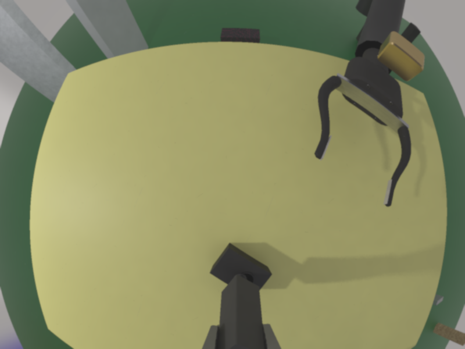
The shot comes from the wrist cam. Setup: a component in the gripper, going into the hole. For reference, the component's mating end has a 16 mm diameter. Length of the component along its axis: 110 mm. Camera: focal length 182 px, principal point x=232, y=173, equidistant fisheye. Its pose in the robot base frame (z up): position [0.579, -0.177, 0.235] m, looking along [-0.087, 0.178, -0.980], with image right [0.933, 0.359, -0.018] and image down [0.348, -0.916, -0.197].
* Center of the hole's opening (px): x=246, y=280
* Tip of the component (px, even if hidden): x=240, y=279
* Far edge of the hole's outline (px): x=246, y=286
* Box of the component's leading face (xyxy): [233, 273, 246, 284]
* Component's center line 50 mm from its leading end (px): x=240, y=305
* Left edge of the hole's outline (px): x=238, y=280
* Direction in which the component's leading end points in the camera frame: [0.03, 0.06, 1.00]
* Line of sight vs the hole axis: 22 deg
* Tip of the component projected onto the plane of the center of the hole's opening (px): x=240, y=278
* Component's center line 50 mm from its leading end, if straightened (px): x=241, y=299
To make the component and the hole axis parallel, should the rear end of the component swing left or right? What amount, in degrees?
Right, 1 deg
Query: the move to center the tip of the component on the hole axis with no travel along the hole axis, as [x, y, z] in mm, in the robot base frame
[7.0, 0.9, 0.0]
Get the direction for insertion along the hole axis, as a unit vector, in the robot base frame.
[0.00, 0.00, -1.00]
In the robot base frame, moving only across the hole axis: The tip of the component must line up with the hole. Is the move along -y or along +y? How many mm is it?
+y, 1 mm
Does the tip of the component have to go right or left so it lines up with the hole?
Right
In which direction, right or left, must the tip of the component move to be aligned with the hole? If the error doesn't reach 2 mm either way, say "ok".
Right
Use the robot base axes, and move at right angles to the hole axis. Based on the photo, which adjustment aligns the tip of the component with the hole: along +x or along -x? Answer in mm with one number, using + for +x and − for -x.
7
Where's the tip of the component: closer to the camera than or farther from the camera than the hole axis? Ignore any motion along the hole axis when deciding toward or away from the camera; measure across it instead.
Closer
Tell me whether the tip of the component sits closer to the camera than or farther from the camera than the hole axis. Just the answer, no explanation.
Closer
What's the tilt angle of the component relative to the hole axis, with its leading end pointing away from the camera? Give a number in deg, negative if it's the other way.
-8
